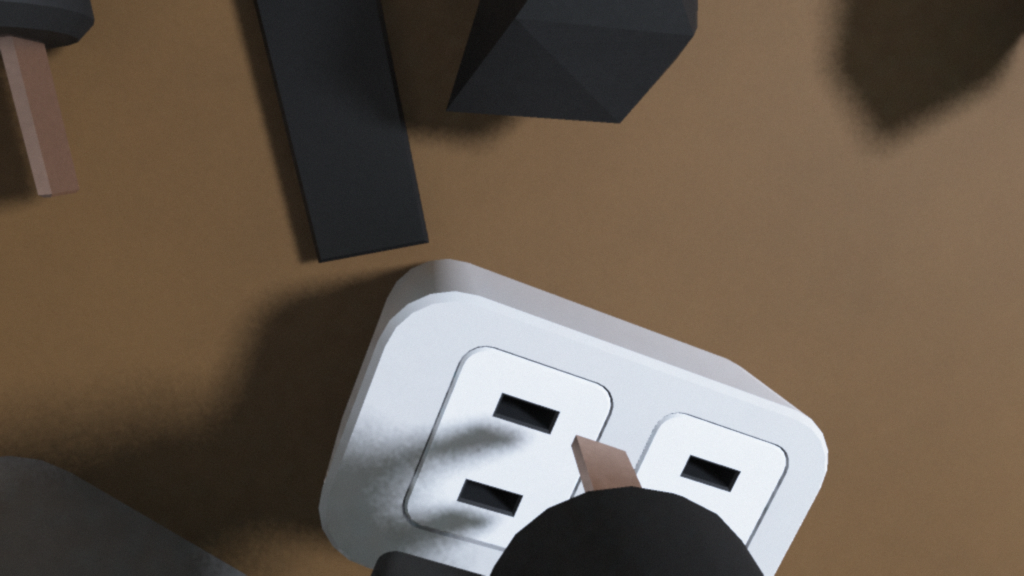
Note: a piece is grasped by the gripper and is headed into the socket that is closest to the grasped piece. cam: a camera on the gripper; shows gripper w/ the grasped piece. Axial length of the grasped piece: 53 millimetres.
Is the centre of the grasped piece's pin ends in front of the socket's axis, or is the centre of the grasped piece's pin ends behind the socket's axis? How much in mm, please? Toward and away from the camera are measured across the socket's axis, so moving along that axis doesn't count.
2 mm behind
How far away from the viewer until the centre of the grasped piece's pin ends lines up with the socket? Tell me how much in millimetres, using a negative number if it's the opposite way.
-2
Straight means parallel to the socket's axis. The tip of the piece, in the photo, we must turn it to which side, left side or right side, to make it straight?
left
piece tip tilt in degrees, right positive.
4
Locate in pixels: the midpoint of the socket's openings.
[508, 456]
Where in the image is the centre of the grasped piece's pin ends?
[576, 492]
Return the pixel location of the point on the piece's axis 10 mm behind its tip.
[591, 547]
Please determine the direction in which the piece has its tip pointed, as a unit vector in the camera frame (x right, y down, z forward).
[-0.06, -0.26, 0.96]
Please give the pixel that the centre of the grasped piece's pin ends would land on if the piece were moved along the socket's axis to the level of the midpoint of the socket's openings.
[560, 454]
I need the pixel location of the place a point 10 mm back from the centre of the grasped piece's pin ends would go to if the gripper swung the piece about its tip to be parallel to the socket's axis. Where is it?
[598, 544]
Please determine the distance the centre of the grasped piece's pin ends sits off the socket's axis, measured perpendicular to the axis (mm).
7
